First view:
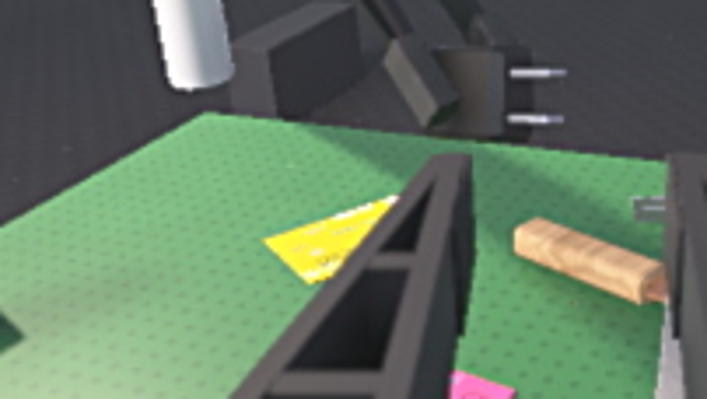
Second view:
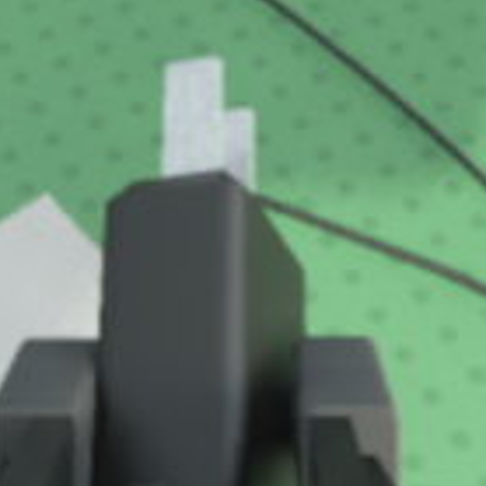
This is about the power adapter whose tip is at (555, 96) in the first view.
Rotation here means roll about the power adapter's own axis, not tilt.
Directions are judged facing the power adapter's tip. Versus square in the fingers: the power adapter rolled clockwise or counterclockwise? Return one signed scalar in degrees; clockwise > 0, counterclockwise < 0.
17
